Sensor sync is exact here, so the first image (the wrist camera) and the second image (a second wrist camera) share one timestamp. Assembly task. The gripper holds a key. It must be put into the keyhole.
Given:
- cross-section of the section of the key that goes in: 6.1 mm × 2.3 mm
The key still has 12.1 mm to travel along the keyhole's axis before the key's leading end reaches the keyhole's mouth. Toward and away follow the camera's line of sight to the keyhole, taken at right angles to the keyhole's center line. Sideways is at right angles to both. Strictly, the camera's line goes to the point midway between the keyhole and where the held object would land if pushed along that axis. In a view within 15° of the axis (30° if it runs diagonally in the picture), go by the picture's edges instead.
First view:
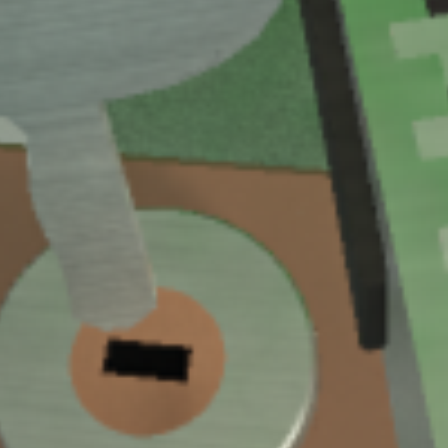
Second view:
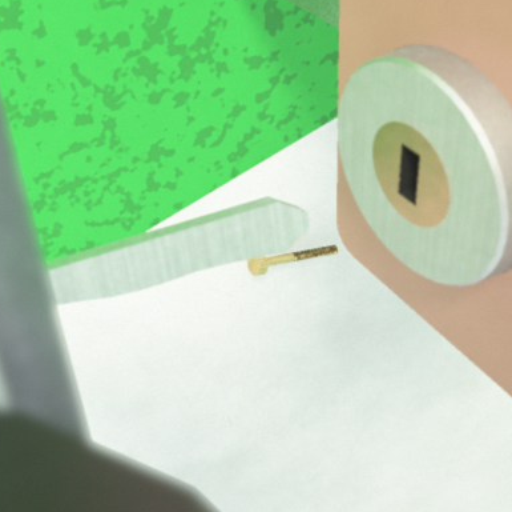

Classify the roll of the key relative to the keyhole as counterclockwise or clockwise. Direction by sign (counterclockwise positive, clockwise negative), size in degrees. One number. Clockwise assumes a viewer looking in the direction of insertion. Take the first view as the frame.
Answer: 16
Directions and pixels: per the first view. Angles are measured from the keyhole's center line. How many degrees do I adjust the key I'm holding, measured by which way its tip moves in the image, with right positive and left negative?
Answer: 5°
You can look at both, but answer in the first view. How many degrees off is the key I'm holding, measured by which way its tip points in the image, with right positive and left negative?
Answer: -5°
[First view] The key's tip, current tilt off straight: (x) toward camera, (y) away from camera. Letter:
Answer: x
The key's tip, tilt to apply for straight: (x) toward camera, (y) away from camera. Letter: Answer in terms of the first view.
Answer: y
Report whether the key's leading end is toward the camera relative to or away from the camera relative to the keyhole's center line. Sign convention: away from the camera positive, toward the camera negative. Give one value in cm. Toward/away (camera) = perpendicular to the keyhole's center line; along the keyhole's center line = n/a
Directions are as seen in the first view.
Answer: -0.02
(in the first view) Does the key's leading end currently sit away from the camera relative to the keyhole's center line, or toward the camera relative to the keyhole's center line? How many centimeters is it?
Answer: Toward, 0.02 cm
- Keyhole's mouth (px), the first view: (147, 360)
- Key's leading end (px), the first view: (117, 314)
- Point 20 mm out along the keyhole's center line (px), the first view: (94, 273)
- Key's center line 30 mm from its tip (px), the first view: (40, 97)
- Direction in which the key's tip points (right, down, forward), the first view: [0.11, 0.60, 0.79]
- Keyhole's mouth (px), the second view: (409, 174)
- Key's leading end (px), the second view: (303, 216)
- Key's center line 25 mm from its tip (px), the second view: (78, 283)
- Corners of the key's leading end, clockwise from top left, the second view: (297, 205), (308, 212), (309, 228), (299, 221)
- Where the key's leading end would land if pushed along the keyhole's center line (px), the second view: (410, 175)
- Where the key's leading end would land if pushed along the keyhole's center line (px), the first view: (147, 363)
